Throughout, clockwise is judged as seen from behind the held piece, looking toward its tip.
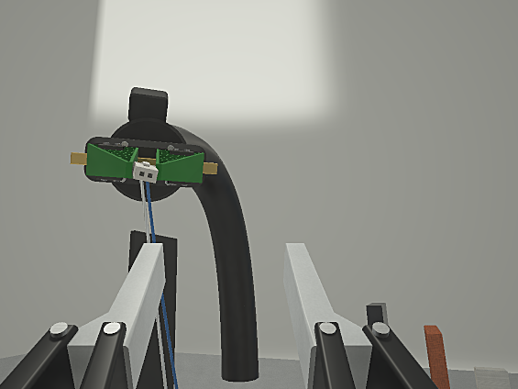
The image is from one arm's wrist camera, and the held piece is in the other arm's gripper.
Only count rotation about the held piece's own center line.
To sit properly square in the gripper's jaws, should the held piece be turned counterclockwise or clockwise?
Clockwise
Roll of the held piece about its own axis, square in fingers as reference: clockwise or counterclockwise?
Counterclockwise
